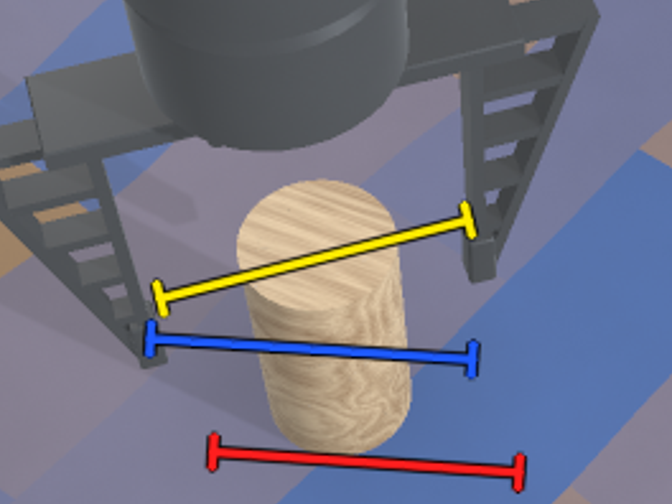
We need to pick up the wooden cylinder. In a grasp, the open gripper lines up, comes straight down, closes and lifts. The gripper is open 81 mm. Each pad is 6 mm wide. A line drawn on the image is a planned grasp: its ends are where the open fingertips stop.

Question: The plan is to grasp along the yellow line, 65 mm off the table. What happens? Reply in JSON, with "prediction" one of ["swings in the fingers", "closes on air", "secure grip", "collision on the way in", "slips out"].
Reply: {"prediction": "secure grip"}
